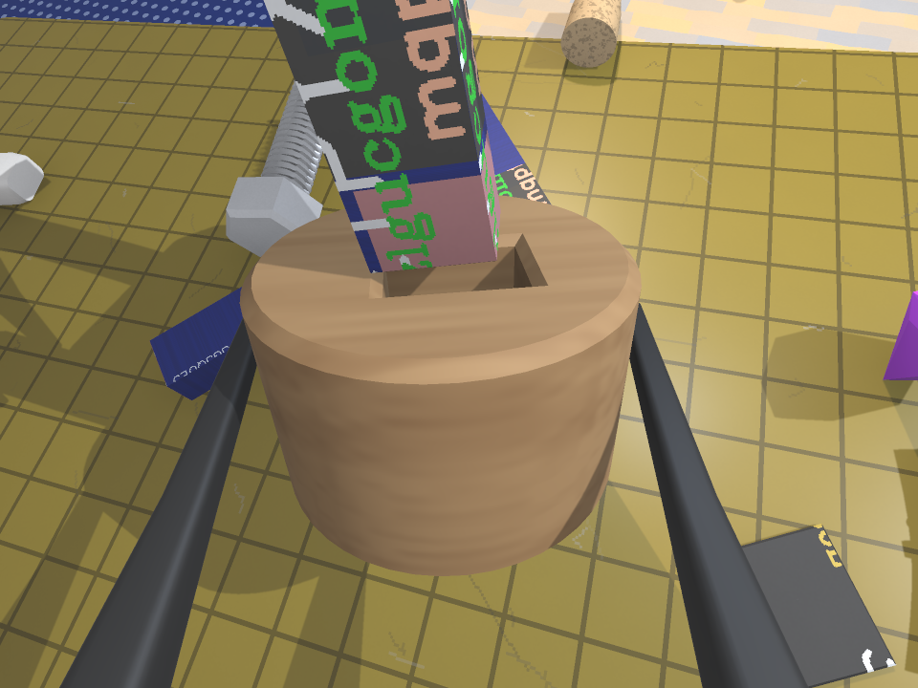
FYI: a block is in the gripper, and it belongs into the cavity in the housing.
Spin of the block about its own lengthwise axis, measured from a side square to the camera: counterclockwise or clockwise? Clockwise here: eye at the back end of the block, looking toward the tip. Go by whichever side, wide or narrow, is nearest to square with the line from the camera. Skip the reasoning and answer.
Clockwise

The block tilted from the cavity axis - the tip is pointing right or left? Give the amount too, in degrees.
9.7 deg right

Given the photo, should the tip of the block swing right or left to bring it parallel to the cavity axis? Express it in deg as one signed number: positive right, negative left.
-9.7

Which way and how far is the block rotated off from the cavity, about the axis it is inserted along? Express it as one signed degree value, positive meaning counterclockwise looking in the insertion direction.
-12.1°

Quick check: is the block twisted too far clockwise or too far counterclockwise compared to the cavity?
clockwise

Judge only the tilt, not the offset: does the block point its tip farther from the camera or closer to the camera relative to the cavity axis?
Farther

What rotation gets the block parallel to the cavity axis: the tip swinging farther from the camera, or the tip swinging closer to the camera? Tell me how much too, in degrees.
10.9 deg closer
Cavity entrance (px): x=453, y=262
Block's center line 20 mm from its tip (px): x=407, y=130
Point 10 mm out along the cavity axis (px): x=451, y=207
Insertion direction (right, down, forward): [0.03, 0.83, 0.55]
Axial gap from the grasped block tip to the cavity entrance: 4 mm
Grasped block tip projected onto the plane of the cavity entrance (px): x=439, y=263
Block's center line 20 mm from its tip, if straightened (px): x=430, y=119
